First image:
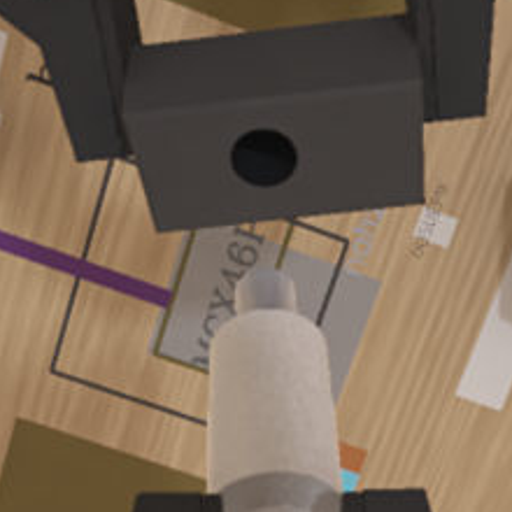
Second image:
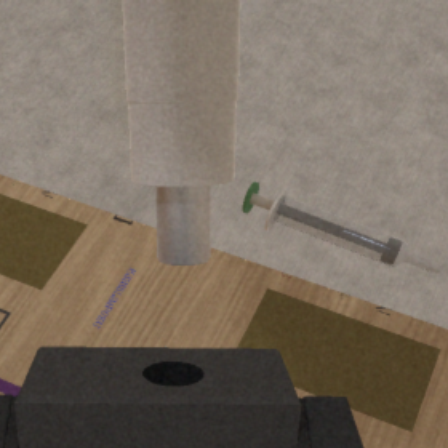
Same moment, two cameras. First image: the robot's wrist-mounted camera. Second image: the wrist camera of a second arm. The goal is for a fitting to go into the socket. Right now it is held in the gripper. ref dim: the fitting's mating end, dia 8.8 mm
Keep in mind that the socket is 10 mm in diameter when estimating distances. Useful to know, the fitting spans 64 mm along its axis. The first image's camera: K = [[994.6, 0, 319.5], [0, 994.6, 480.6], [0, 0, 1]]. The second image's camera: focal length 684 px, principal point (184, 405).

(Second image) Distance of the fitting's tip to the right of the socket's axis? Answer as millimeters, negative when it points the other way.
1.3
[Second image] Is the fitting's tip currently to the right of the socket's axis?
Yes
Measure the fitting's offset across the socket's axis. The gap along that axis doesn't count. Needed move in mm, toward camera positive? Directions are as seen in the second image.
11.6 mm
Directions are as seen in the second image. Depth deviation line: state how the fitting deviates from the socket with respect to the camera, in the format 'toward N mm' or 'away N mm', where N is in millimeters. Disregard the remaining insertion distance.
away 11.6 mm
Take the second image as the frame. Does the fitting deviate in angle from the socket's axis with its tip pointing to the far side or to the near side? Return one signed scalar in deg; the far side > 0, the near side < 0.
-1
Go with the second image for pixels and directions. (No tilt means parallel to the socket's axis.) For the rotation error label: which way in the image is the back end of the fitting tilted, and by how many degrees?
Left, 2°
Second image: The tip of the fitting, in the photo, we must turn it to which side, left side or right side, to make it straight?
left
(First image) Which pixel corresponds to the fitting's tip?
(264, 289)
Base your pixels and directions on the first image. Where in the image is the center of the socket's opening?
(264, 158)
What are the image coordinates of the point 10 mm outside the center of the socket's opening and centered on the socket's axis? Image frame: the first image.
(264, 200)
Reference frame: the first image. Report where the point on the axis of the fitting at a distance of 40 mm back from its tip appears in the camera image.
(276, 510)
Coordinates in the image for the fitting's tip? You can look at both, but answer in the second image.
(183, 259)
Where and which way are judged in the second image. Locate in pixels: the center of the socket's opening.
(173, 373)
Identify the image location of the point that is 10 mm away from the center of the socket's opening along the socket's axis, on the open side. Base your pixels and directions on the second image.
(174, 314)
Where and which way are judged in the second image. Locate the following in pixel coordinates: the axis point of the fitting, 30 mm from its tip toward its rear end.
(181, 57)
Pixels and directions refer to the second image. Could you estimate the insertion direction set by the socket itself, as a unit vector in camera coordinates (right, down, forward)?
[-0.02, 0.89, 0.45]
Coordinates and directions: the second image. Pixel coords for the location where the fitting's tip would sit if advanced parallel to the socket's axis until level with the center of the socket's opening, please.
(181, 346)
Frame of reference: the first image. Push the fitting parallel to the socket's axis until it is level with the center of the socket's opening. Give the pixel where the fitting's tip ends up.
(264, 222)
